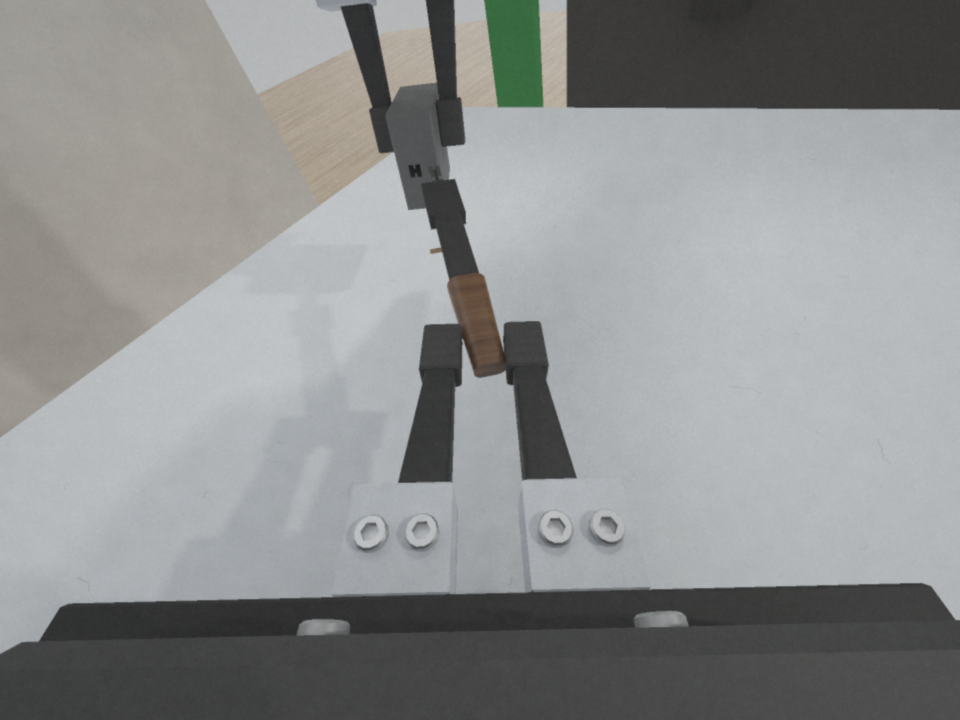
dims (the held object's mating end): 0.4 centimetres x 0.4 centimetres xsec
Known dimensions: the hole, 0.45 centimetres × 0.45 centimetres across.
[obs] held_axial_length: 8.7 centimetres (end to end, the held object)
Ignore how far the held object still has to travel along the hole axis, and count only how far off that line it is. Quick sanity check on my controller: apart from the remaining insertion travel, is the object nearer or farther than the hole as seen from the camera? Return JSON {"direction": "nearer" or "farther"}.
{"direction": "nearer"}
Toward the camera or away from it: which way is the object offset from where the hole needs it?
Toward
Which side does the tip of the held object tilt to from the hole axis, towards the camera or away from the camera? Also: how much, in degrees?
6° towards
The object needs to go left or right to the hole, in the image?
Left
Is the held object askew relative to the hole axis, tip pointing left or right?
Left
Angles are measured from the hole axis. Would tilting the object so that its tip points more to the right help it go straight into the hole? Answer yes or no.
yes
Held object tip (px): (434, 171)
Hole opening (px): (415, 171)
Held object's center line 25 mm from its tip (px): (446, 213)
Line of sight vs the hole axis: 22°
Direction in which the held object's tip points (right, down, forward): [-0.22, -0.83, 0.51]
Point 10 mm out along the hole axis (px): (412, 182)
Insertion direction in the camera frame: [-0.02, -0.75, 0.67]
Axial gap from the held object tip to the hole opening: 3.3 mm
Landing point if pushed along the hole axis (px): (434, 167)
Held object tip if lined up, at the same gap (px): (414, 174)
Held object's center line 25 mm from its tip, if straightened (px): (428, 202)
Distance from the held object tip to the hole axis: 7.5 mm
